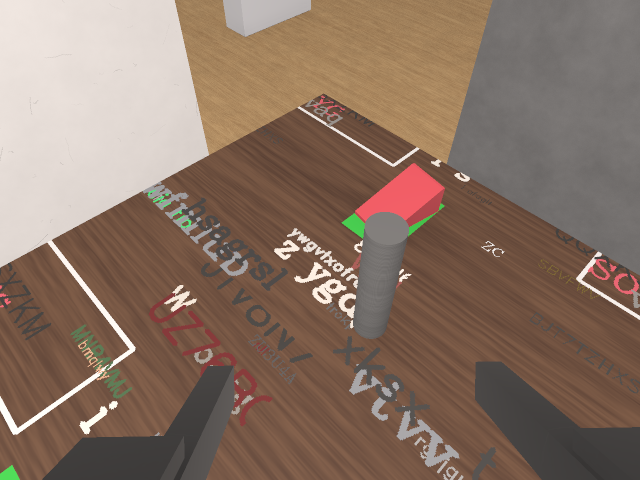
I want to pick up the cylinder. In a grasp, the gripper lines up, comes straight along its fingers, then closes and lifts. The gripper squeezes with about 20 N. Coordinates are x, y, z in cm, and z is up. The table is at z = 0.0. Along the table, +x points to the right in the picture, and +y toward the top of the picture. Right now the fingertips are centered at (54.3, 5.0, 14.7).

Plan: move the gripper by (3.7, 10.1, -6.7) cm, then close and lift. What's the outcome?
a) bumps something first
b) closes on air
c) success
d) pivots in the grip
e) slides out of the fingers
c

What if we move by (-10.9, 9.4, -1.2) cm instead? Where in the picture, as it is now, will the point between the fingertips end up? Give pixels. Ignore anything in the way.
(81, 176)

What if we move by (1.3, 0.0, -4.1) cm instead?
(384, 430)

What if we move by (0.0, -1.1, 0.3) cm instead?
(357, 416)

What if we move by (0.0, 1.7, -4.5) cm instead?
(344, 387)
